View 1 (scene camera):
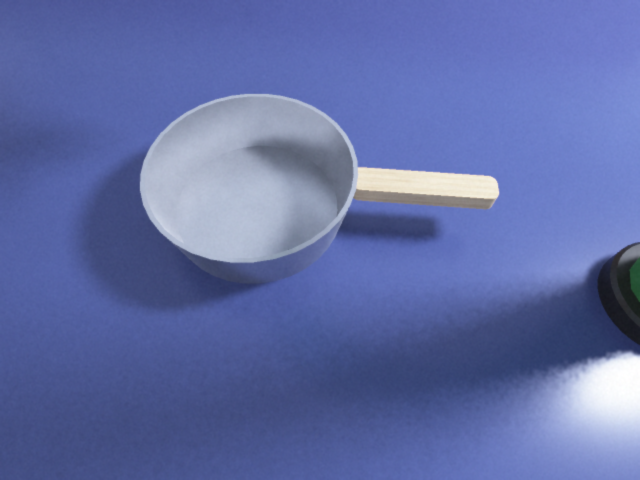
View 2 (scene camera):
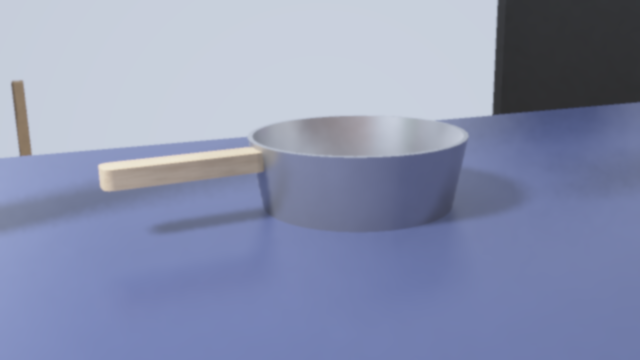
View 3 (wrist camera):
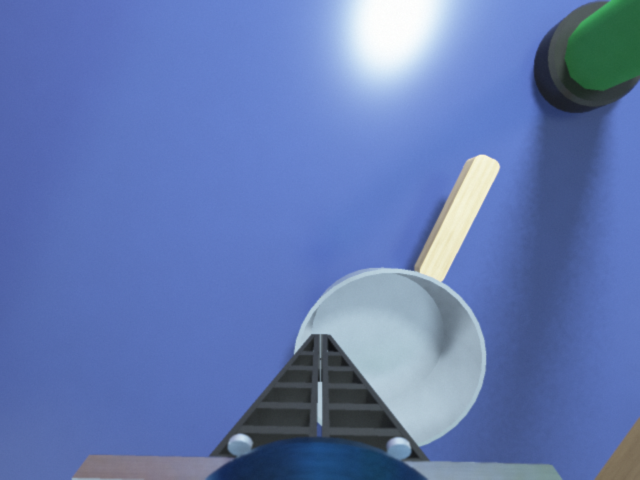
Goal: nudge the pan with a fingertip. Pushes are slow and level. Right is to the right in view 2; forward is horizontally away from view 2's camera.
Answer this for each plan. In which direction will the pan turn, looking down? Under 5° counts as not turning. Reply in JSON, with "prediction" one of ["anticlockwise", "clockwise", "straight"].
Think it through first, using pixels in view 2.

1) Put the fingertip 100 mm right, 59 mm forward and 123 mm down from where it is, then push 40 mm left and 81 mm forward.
Center of mass: (350, 179)
Path: (498, 162) to (427, 140)
Looking along the push, its line passes 81 mm right of the center of mass.
Pushing on the right turns it counterclockwise.
Answer: {"prediction": "anticlockwise"}
